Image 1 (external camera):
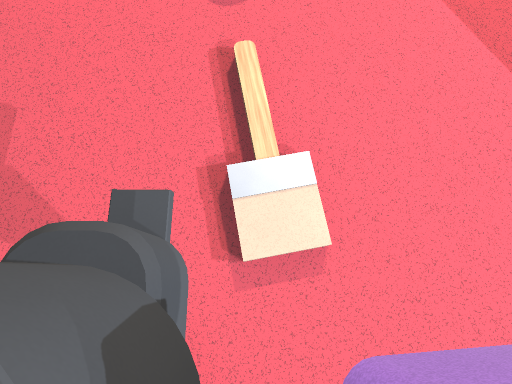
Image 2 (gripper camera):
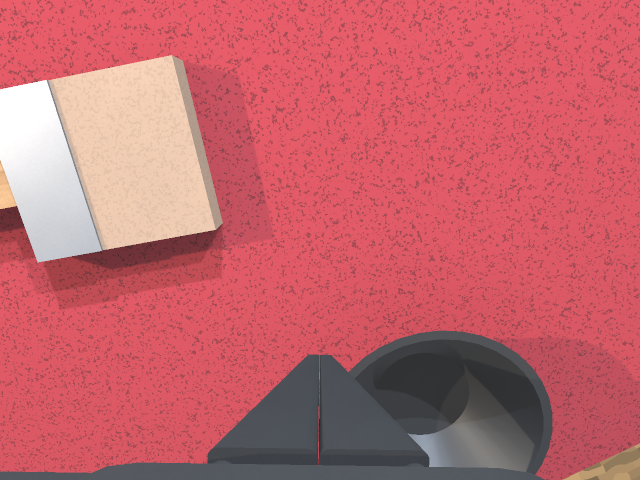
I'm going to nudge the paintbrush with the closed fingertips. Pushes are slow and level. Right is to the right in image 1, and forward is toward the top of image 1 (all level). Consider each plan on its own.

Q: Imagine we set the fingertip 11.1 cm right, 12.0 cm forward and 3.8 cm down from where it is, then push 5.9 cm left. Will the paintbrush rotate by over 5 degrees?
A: Yes.

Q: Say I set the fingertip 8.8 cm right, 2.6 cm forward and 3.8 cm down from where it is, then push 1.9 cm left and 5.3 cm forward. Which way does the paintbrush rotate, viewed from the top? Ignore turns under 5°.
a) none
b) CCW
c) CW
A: a

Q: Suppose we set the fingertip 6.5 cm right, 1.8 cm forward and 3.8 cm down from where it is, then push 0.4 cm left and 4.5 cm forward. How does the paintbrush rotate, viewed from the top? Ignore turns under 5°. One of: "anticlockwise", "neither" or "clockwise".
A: neither

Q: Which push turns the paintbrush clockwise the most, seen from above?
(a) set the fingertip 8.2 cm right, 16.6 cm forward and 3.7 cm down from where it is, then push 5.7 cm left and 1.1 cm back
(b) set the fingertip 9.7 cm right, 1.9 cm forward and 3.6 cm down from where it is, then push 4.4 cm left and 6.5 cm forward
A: (b)
